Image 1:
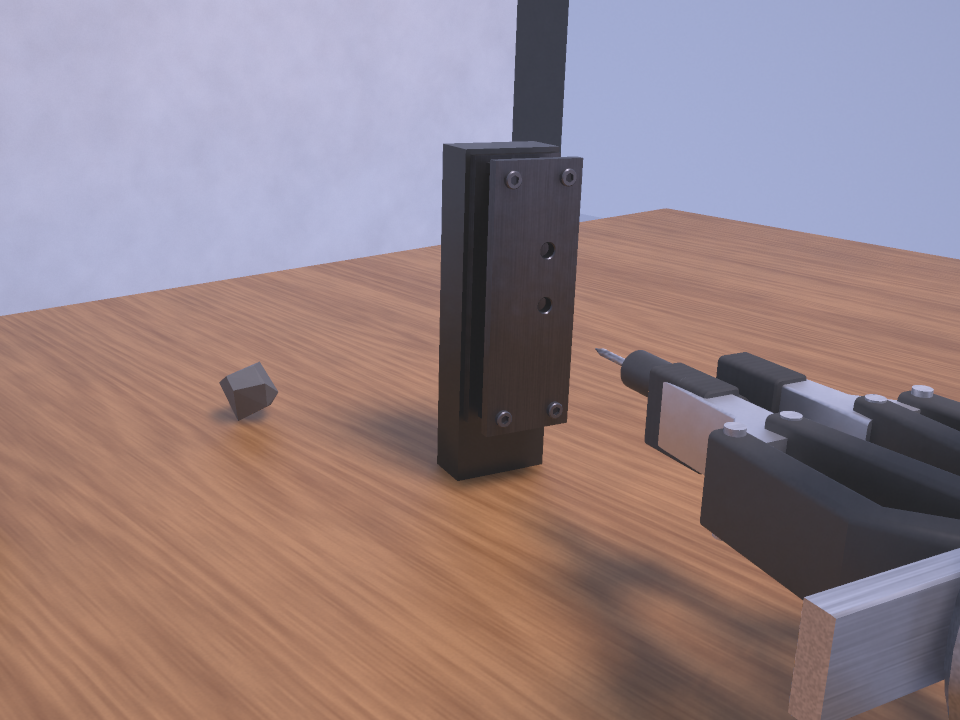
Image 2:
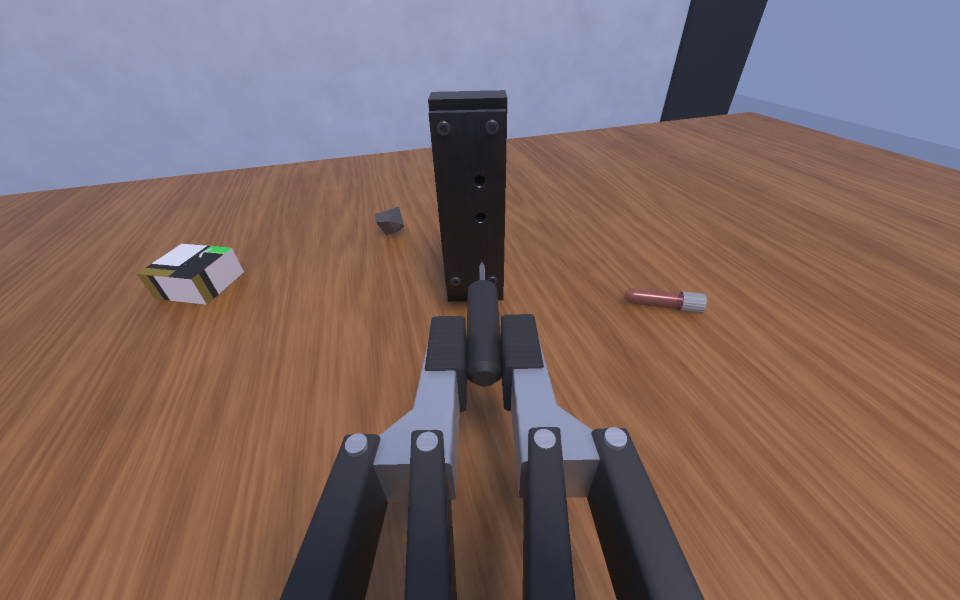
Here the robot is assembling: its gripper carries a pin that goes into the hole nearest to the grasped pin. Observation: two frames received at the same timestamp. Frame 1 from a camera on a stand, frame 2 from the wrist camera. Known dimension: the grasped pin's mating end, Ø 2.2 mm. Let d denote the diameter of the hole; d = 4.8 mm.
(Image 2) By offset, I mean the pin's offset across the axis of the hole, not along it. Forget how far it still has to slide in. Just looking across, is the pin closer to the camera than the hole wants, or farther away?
farther away
